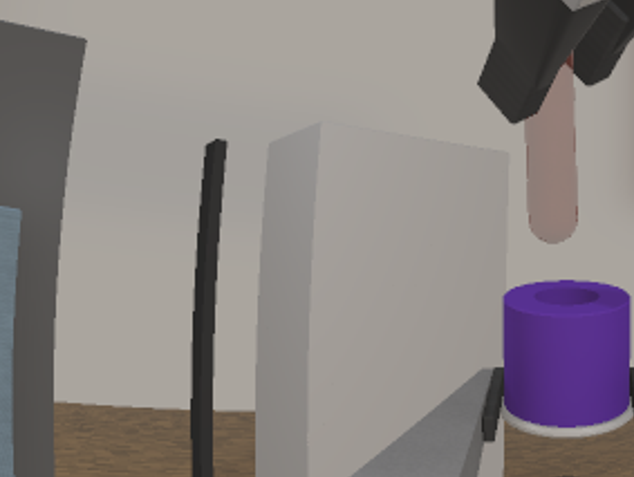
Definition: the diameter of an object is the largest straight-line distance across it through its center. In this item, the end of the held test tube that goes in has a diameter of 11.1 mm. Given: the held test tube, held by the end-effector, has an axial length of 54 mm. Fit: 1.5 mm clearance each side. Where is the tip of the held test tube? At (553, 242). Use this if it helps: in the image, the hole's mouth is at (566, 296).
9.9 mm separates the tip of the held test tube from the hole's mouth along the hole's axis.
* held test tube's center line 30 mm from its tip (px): (549, 110)
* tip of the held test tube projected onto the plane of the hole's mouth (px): (553, 284)
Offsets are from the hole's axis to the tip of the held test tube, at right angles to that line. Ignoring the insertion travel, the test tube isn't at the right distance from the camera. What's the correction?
Bring it closer to the camera.
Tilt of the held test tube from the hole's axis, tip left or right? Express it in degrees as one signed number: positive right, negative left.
2
